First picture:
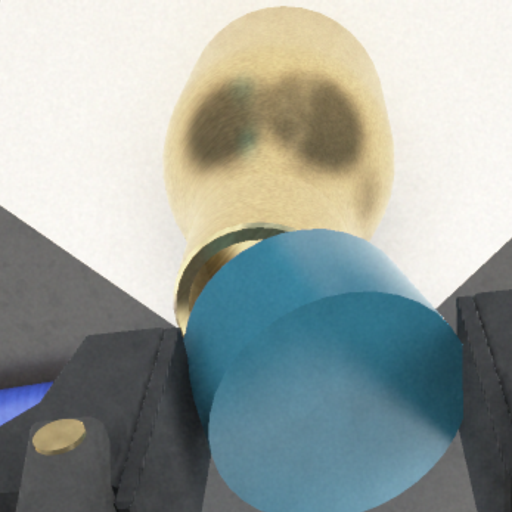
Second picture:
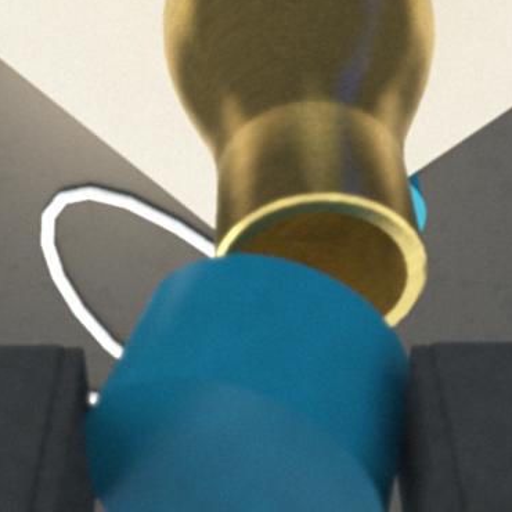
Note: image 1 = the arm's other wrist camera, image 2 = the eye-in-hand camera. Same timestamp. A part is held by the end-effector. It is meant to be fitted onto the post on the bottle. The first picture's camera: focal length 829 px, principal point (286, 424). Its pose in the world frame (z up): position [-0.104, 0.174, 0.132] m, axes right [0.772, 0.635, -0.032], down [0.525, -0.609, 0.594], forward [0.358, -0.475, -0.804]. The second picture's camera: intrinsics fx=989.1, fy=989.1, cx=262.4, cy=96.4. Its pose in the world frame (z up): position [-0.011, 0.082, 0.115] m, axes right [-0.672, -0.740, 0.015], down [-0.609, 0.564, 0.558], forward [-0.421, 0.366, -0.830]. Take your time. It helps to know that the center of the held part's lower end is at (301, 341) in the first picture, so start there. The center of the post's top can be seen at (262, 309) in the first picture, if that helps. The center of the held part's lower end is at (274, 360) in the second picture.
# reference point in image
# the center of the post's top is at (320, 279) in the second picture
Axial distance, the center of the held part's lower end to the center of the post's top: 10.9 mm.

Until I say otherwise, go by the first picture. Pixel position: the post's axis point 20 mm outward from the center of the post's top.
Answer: (253, 394)
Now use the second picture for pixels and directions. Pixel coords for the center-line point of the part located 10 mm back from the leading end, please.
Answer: (246, 437)
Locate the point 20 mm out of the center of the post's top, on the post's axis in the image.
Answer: (333, 427)
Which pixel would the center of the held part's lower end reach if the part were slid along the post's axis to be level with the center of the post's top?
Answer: (271, 285)
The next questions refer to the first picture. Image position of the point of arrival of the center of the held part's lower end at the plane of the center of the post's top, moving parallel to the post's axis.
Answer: (302, 299)
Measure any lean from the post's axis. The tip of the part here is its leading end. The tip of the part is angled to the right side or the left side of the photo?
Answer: It is angled to the left side.
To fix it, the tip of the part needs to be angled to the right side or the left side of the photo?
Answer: It needs to be angled to the right side.
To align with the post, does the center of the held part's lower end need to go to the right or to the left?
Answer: Left
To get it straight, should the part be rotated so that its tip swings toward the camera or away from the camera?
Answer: Toward the camera
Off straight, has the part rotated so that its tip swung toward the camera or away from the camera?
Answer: Away from the camera
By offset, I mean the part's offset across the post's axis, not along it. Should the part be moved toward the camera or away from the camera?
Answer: away from the camera
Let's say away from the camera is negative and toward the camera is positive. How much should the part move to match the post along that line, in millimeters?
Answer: -2.0 mm
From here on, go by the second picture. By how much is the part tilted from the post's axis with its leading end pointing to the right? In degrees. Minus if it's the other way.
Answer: +17
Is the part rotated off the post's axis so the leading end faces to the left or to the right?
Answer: Right
